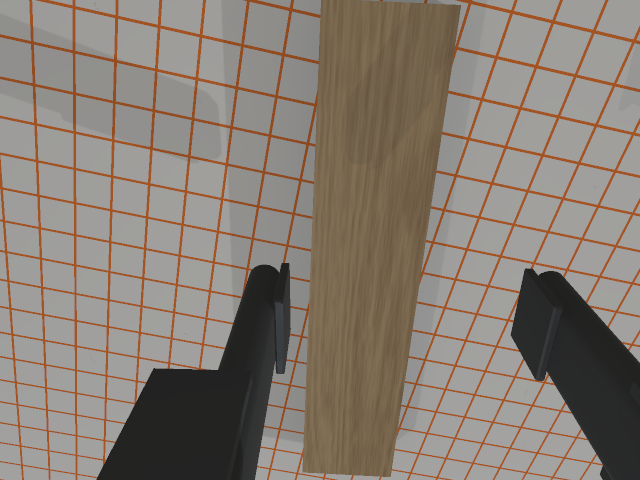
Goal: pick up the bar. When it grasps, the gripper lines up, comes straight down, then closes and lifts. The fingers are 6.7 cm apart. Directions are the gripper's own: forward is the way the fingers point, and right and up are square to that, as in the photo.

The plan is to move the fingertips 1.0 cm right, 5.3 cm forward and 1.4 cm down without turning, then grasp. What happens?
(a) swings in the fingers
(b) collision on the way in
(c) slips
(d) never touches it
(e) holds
b
